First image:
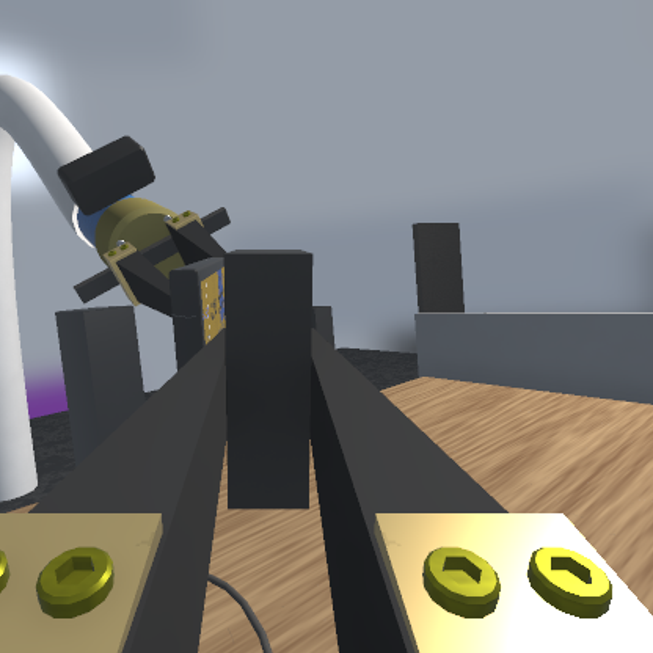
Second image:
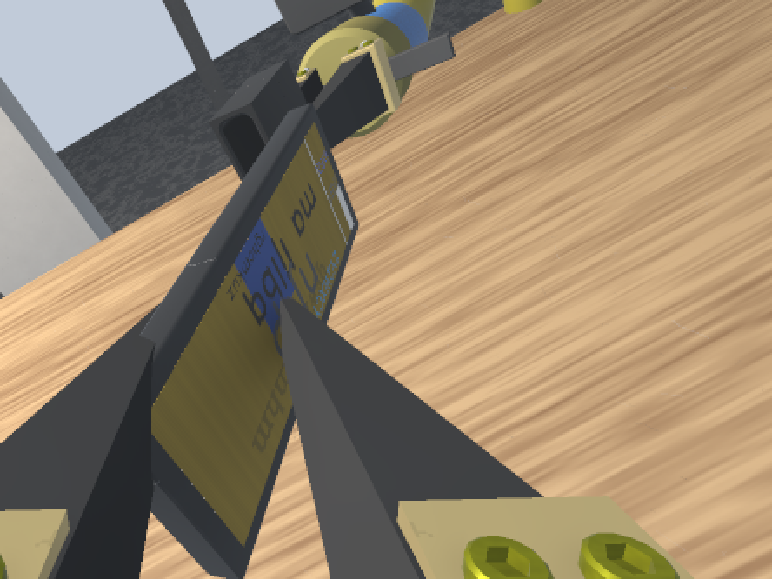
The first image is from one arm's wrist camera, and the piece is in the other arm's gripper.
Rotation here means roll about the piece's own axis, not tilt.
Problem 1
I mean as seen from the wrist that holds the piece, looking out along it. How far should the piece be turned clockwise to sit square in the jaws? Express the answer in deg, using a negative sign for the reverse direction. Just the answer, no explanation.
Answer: 27
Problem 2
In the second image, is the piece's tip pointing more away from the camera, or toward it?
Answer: Away
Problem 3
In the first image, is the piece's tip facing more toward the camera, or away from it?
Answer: Toward
